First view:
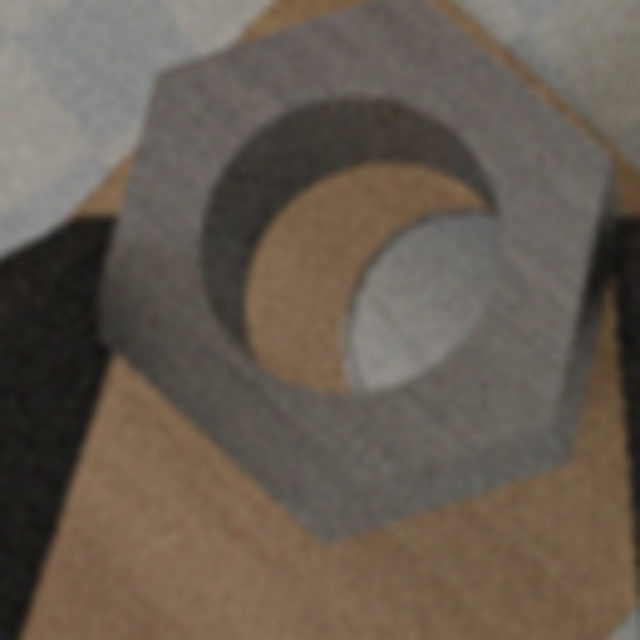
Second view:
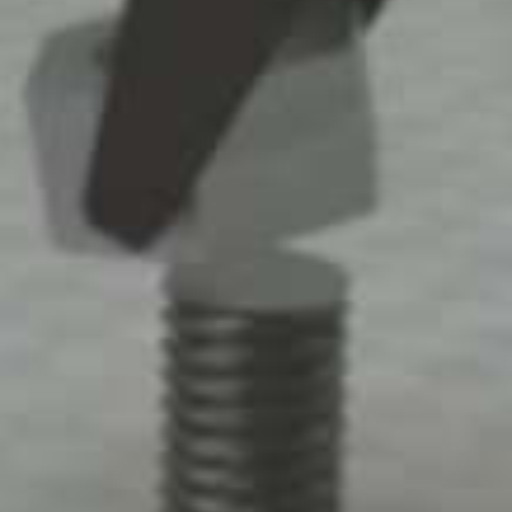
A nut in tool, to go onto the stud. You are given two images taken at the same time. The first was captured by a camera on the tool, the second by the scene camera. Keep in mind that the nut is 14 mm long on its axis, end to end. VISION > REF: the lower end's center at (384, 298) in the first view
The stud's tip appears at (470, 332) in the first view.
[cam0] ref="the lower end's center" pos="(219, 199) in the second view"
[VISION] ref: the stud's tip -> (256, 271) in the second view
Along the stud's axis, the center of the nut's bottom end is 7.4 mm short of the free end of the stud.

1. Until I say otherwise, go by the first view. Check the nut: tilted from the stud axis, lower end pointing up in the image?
No
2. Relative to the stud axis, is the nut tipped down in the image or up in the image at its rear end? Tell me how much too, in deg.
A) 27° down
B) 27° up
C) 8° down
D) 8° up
D
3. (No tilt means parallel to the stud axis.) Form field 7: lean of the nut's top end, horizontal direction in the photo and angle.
Left, 8°
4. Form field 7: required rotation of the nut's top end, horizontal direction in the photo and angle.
Right, 8°
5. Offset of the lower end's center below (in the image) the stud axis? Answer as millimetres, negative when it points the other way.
-1.4
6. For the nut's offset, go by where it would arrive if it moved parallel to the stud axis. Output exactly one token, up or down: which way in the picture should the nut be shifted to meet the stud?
down
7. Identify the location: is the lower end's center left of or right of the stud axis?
Left
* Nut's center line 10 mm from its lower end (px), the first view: (359, 258)
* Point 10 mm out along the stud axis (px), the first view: (475, 318)
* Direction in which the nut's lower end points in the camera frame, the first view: [0.09, 0.28, 0.96]
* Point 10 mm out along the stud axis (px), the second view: (259, 154)
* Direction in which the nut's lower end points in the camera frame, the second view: [0.19, 0.94, 0.30]
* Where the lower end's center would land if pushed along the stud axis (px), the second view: (217, 286)
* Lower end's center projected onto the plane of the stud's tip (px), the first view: (384, 309)
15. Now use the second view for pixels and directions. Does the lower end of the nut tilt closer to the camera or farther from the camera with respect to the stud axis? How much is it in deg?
5° farther
